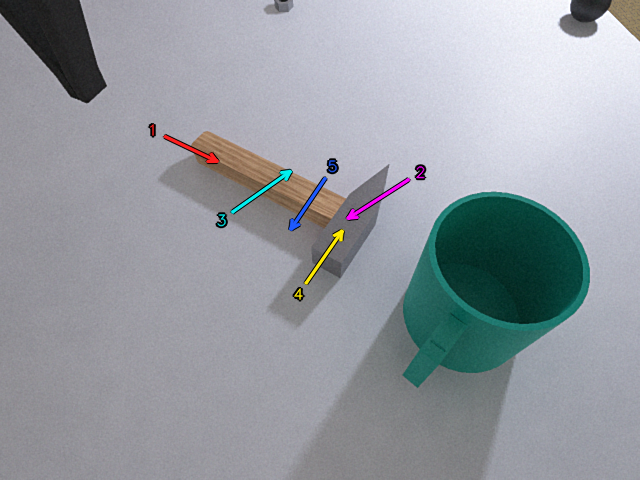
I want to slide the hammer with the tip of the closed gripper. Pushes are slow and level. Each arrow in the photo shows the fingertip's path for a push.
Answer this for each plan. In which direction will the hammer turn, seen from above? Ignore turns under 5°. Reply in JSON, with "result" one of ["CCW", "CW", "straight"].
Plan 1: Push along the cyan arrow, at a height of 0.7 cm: {"result": "CW"}
